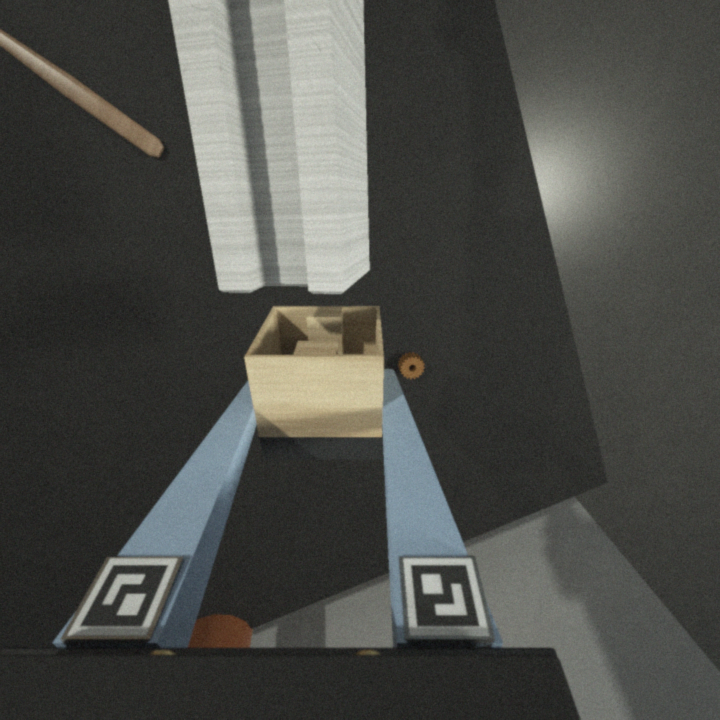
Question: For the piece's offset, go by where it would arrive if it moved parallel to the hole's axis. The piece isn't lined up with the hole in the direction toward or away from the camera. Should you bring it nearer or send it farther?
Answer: Farther
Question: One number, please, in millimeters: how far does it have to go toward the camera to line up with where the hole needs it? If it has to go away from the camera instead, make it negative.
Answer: -6.0 mm
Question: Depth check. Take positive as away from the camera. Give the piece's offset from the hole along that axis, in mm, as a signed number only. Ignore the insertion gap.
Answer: -6.0
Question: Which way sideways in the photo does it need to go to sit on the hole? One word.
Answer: right
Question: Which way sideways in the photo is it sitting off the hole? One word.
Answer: left
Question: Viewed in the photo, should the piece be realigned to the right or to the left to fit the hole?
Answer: Right
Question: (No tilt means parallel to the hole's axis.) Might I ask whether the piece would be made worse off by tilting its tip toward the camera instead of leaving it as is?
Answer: Yes
